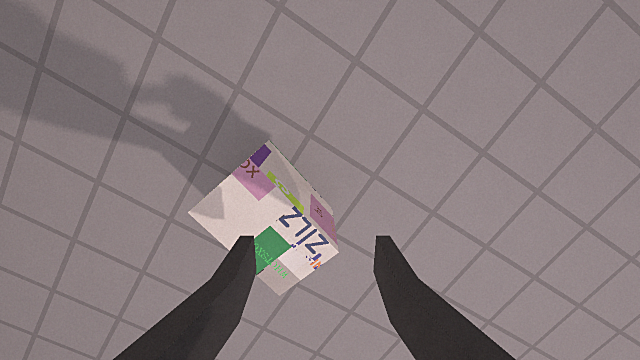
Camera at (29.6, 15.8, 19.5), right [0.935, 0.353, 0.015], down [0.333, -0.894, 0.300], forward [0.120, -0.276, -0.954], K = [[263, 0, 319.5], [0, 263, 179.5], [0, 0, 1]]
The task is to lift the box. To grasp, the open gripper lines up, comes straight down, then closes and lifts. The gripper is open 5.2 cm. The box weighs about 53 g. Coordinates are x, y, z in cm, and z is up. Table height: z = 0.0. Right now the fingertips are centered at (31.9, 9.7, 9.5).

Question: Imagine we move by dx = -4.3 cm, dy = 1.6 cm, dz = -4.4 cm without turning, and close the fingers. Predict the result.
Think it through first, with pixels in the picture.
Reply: Open fingertips: (207, 162) and (300, 163)
Their height above the table: 5.1 cm
Way in: clear.
The fingers overlap it by 1.1 cm from their tips.
They meet a corner or a slope.
That's too steep for friction to hold.
Answer: It slips out as the fingers close.
